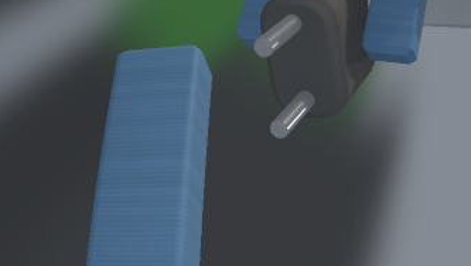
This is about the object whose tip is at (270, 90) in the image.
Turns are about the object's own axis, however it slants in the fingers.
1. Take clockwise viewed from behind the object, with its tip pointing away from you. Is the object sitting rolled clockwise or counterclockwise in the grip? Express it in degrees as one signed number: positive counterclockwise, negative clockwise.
-8
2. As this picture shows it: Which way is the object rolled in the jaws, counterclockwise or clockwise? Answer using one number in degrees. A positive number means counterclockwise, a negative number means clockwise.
8
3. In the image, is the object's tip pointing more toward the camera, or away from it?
toward
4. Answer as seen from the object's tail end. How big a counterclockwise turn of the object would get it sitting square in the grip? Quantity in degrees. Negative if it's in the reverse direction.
8
